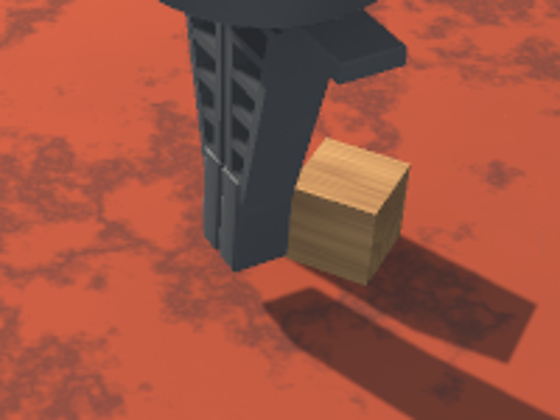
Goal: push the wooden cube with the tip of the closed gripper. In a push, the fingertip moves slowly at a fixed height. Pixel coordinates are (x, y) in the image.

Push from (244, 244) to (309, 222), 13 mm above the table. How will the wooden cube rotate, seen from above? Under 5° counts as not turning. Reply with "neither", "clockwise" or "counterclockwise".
clockwise
